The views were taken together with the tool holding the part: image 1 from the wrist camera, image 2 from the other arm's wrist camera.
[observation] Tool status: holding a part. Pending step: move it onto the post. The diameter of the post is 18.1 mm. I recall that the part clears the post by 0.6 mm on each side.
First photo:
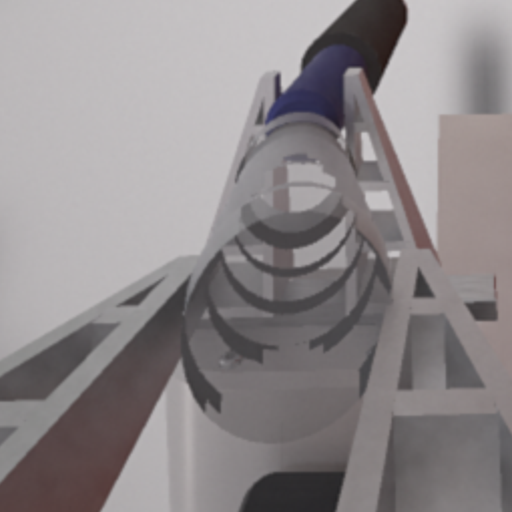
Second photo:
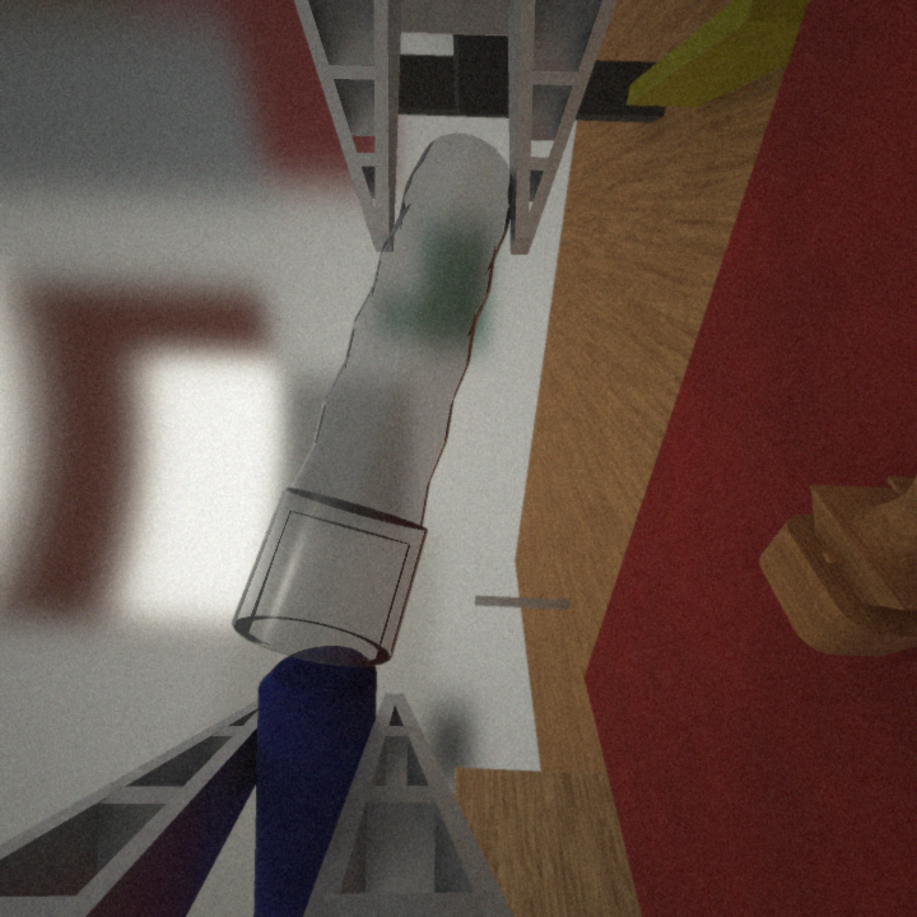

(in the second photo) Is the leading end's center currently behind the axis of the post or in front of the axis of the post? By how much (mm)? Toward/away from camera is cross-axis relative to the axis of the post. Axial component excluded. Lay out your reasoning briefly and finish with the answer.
The second photo: leading end at (315, 638), post at (320, 664)
The first photo: leading end at (297, 166), post at (299, 130)
Let g be the gap along the axis, d the offset away from the second photo's camera, and s the offset to the right in the second photo
s ≈ -0.8 mm
In the second photo it looks 3.6 mm out along the axis: 0.91 g + 0.42 d = 3.6
In the first photo it looks 4.3 mm across the axis (right is positive): -0.81 d + 0.58 s = 4.3
Solving: g = 6.7 mm, d = -5.9 mm
Final answer: 5.9 mm in front
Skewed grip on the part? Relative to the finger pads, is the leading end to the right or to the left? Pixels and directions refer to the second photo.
Left
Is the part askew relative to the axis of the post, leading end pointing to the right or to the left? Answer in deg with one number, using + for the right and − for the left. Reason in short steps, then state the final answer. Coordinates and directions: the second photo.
Leading end at (315, 638)
50 mm back along its center line: (411, 348)
If it were straight, that would be at (321, 305)
The difference has a component of 95.6 px to the right
At about 6.18 px/mm, that's 95.6 / 6.18 = 15.5 mm
Its back end leans asin(15.5 / 50) = 18° that way, so its leading end points to the left
Final answer: -18
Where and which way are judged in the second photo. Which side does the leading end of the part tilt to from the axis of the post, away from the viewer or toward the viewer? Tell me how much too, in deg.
9° toward
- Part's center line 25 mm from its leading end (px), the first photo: (296, 188)
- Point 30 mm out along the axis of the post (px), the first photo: (258, 189)
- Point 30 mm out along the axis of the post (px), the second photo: (323, 480)
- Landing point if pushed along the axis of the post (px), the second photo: (314, 684)
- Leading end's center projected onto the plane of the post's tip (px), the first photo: (304, 153)
